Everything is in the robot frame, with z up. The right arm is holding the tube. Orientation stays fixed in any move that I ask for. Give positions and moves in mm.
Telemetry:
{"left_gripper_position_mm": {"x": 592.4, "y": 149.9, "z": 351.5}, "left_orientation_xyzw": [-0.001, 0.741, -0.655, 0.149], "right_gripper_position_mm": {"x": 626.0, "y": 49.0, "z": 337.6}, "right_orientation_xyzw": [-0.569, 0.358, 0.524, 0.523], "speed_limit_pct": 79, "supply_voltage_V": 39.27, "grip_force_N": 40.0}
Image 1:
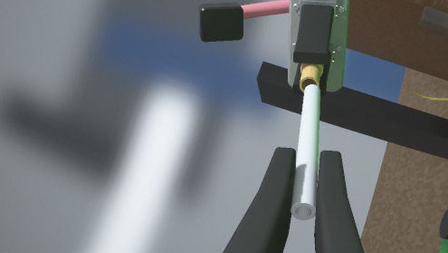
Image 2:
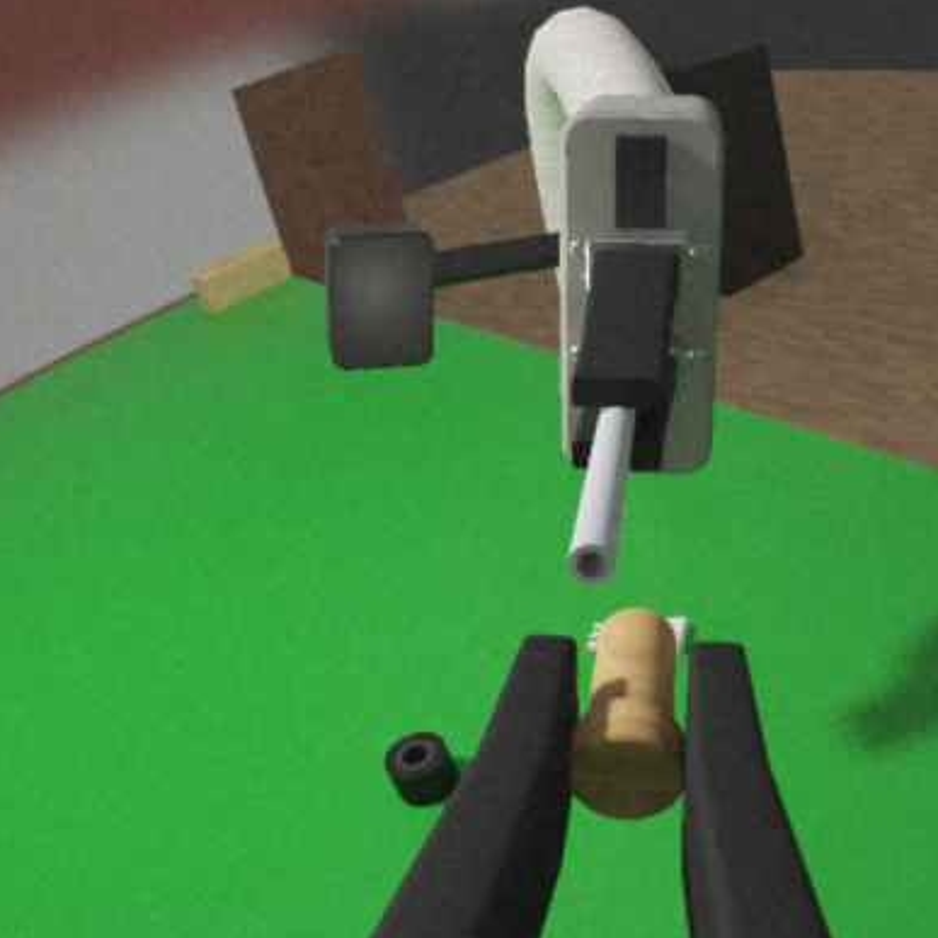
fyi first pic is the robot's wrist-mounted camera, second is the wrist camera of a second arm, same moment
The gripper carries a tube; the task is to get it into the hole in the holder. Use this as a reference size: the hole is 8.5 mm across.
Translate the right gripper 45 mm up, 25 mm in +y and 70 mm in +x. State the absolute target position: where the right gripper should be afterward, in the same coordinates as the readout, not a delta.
{"x": 696.0, "y": 74.0, "z": 382.6}
